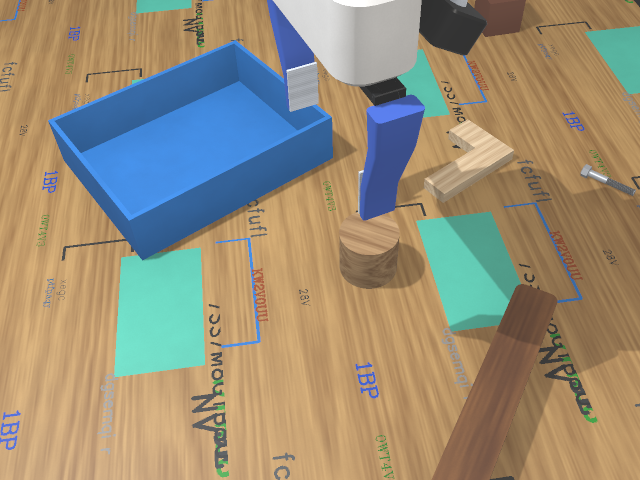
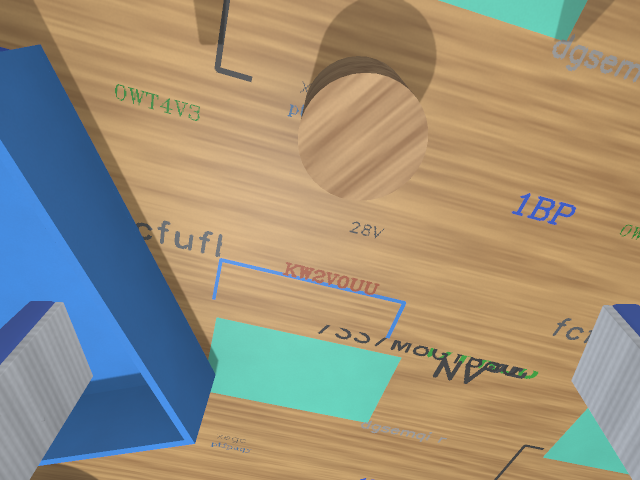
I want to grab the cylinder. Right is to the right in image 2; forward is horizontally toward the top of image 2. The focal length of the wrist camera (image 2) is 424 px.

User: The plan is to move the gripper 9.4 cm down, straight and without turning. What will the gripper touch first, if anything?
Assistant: Nothing

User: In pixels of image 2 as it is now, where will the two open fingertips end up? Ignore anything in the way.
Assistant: (199, 172) and (461, 172)
